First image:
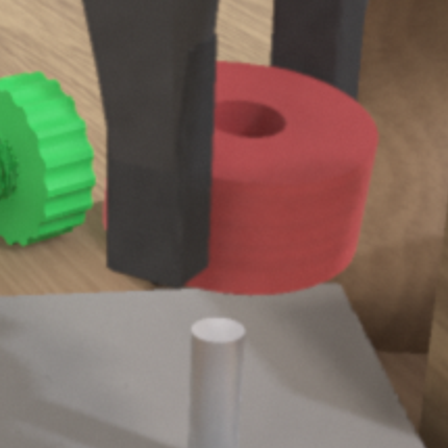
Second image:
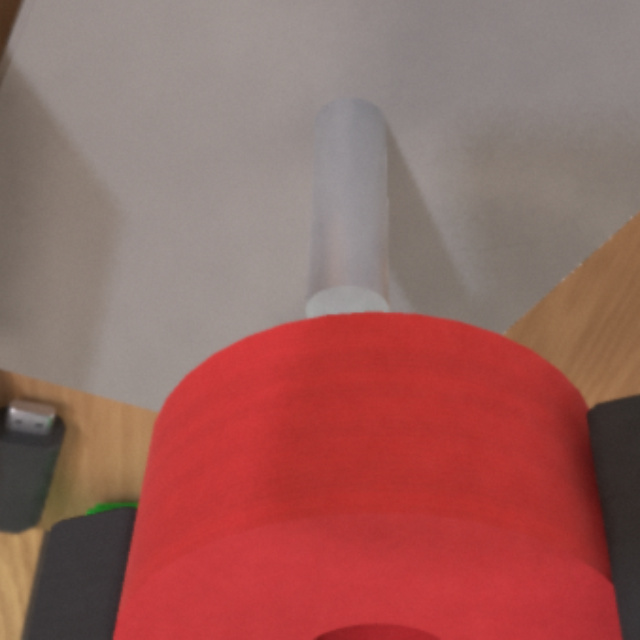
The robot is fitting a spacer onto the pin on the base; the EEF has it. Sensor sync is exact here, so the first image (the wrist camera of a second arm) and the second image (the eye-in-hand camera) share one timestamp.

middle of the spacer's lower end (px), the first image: (229, 227)
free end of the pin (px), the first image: (218, 329)
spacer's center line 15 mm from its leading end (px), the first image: (243, 131)
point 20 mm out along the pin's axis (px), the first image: (223, 207)
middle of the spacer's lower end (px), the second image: (374, 465)
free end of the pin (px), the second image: (347, 311)
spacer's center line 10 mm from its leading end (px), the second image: (375, 575)
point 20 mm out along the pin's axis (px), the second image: (344, 501)
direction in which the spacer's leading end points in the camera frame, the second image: [0.00, -0.63, 0.78]
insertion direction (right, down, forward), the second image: [0.00, -0.73, 0.68]
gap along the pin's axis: 19.2 mm
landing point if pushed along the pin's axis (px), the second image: (373, 282)
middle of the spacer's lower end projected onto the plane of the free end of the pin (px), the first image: (224, 345)
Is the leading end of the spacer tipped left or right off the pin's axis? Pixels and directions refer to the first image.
left
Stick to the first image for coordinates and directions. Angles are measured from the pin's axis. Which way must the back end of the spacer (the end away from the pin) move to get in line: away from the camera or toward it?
Away from the camera
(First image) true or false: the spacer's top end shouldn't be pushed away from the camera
false
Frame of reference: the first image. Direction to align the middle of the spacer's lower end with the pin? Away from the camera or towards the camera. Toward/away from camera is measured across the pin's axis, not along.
away
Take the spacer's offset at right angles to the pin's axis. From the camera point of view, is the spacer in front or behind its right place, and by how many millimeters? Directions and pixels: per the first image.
In front, 5.2 mm
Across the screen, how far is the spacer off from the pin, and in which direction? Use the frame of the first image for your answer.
1.0 mm to the right
